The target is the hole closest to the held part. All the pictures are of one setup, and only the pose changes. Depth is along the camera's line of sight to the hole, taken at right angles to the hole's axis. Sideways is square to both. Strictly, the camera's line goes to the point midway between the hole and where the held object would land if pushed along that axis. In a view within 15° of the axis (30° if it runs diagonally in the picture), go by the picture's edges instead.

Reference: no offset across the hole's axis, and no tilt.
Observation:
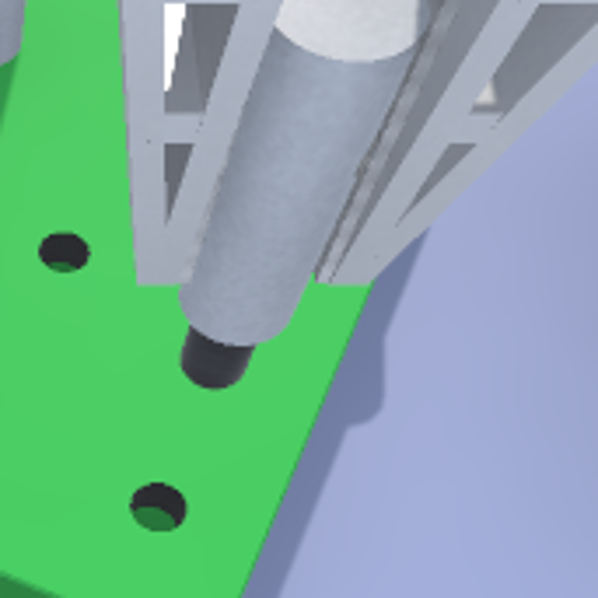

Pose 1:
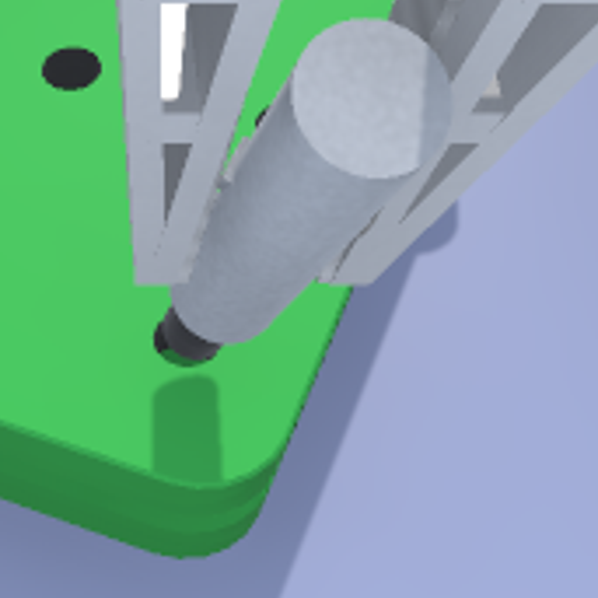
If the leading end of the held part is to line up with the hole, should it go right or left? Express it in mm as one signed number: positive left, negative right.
0.5
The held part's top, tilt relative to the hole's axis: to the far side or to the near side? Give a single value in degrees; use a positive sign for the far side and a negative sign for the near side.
-14
